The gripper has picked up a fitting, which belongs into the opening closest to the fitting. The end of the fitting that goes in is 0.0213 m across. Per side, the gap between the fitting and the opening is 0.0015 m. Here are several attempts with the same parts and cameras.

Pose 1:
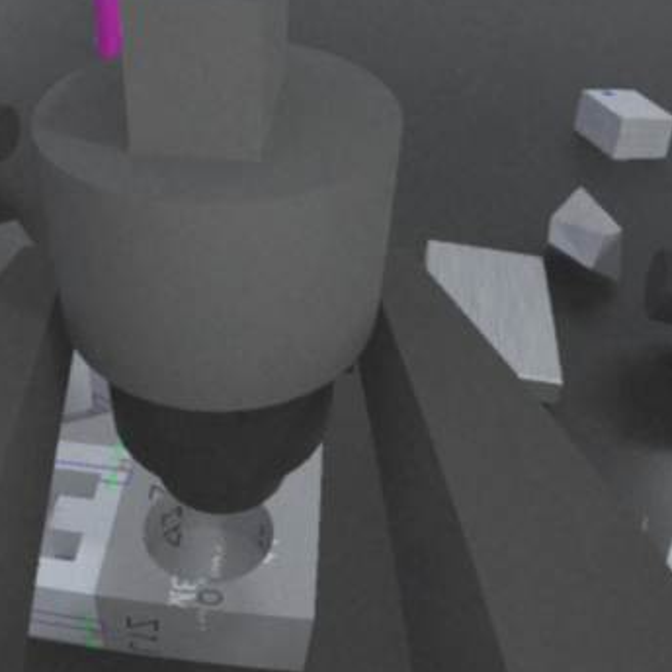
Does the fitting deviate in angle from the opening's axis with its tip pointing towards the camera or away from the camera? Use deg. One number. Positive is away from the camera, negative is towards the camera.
+4.3
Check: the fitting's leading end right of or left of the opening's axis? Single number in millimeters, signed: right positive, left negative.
+2
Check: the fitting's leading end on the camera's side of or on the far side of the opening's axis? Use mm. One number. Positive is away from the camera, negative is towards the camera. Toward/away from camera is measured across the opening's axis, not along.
-3
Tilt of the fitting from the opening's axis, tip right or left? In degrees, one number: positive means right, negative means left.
+1.4
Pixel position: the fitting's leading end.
(222, 463)

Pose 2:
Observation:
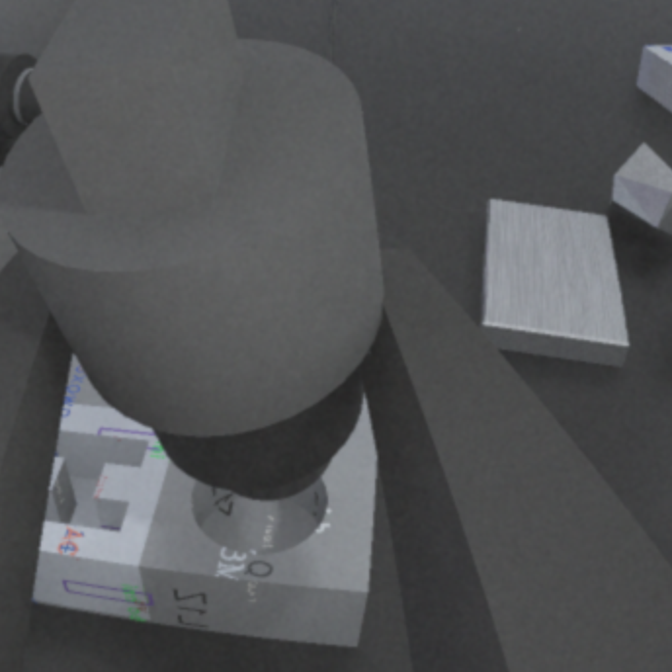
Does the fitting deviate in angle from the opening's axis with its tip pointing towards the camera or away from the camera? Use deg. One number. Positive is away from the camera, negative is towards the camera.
+9.3
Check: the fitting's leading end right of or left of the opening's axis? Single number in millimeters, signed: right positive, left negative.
+2
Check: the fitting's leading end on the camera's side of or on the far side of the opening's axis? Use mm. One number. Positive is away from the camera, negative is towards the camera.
0
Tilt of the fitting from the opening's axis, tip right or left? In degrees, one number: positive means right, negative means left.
+9.7
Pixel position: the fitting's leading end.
(272, 447)

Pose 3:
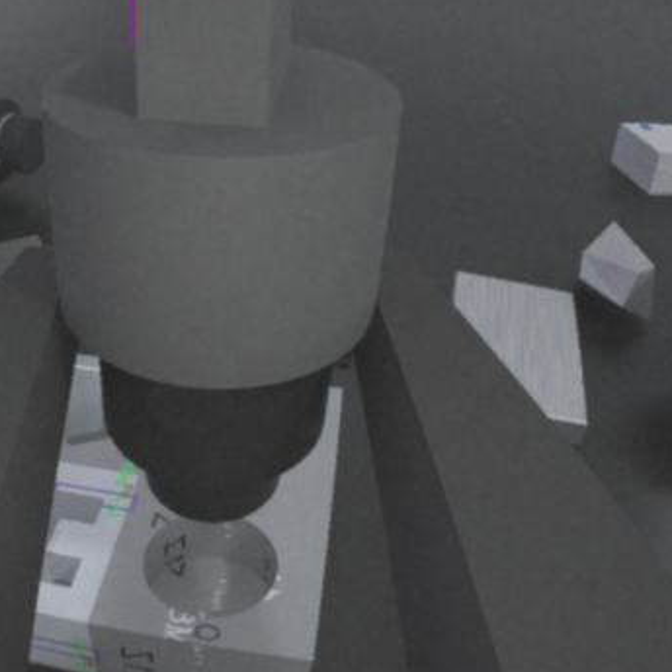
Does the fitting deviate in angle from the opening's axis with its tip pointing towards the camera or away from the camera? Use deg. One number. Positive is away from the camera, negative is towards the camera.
0.0
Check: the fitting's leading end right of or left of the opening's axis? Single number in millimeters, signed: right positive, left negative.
0
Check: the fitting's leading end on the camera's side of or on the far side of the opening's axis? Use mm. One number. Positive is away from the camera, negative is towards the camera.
0
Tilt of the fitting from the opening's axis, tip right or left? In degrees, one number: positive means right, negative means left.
0.0
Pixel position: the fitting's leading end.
(212, 474)

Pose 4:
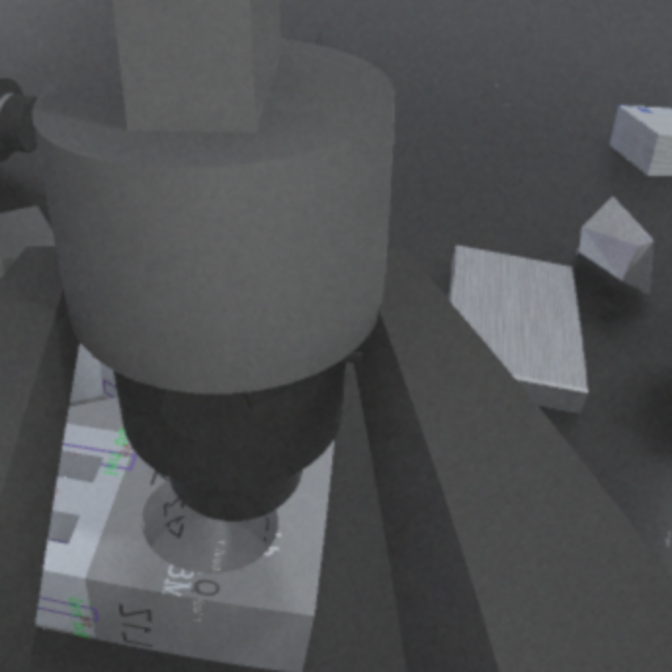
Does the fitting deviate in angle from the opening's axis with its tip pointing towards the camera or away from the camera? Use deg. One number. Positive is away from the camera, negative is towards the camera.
+1.3
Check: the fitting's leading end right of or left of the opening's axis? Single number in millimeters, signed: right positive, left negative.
+4
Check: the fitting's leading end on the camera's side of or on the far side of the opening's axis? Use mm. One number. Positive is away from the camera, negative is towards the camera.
-4
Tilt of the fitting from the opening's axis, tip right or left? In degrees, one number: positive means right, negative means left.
+4.2
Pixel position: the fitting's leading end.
(235, 472)

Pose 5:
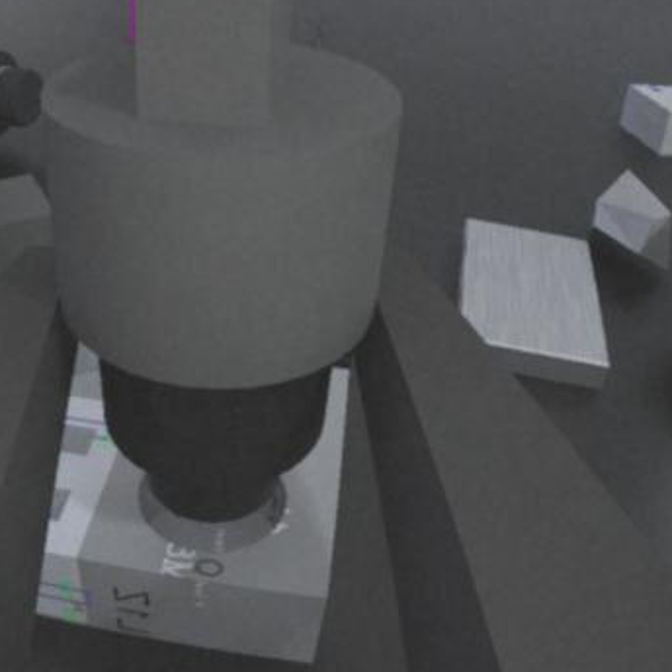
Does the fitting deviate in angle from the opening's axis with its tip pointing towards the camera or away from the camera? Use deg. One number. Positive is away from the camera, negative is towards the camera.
-0.2
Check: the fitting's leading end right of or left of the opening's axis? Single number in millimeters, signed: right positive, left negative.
0
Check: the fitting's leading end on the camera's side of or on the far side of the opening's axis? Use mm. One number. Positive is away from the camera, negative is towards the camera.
0
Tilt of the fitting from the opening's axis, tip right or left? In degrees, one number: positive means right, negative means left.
0.0
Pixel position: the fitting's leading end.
(212, 474)

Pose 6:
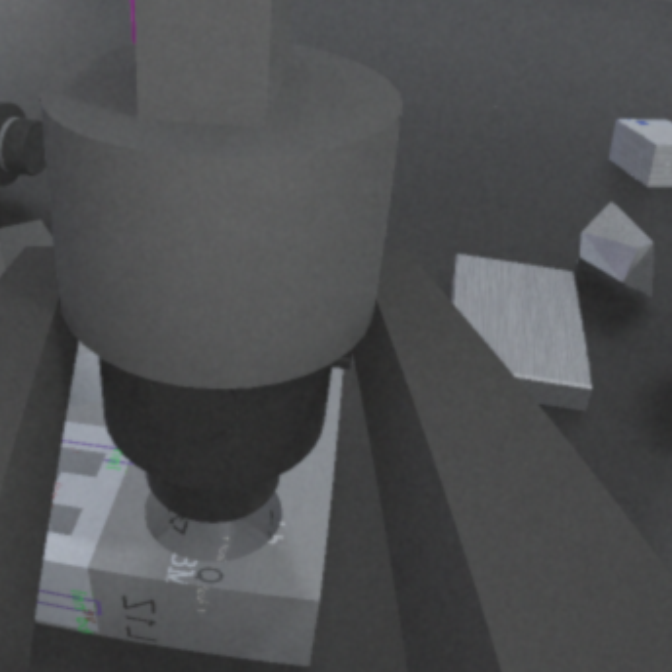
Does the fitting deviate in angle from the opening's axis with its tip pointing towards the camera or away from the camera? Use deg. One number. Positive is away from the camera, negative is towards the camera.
+3.2
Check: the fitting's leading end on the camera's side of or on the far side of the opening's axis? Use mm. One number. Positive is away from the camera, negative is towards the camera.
-6
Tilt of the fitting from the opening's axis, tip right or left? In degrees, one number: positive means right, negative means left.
-1.2
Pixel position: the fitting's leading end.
(212, 474)

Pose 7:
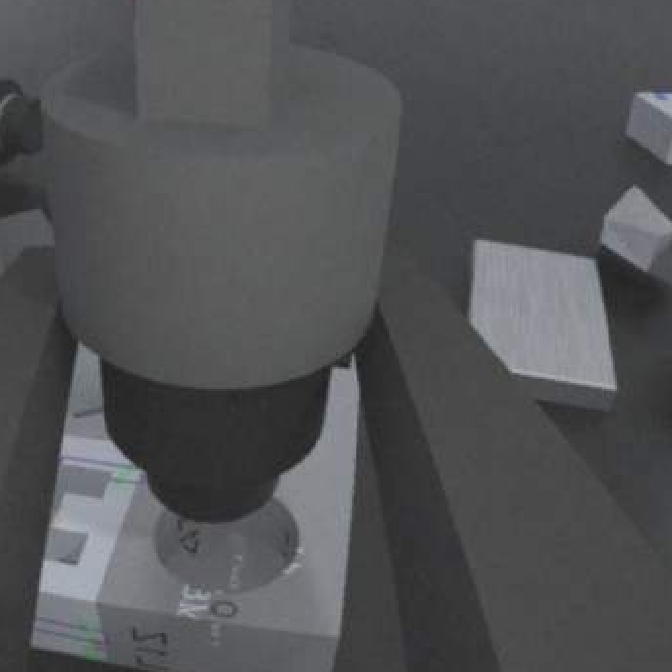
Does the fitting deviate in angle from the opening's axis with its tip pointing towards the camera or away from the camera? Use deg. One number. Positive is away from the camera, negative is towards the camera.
+0.1
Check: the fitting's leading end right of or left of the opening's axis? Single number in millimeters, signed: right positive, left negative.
-2
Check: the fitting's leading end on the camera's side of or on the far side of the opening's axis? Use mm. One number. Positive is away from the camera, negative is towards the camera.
+3
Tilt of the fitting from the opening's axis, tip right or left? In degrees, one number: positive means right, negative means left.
-1.6
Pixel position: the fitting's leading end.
(212, 474)

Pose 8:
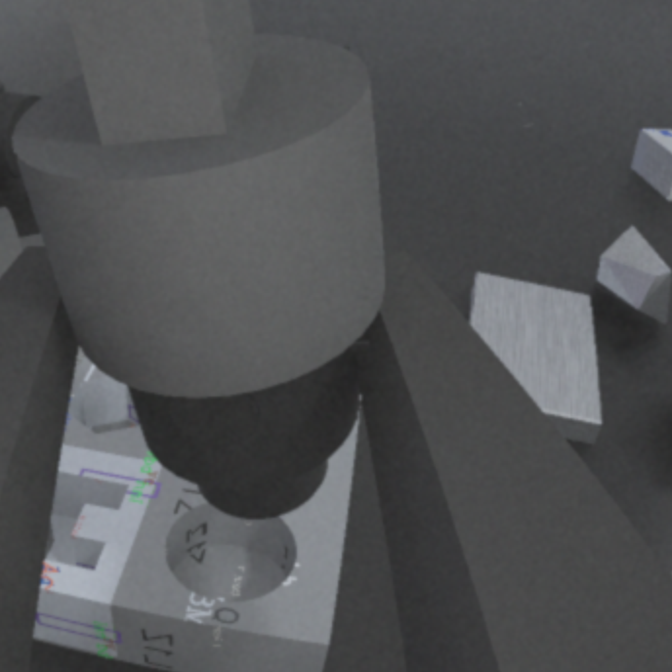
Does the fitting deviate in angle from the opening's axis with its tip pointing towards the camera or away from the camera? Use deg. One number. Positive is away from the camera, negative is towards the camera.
+2.3
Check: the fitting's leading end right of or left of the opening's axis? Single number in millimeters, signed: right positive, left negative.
+4
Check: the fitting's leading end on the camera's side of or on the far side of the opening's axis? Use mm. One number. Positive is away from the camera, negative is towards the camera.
-3
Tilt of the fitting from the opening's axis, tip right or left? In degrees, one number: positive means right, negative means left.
+10.6
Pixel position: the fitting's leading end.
(262, 470)
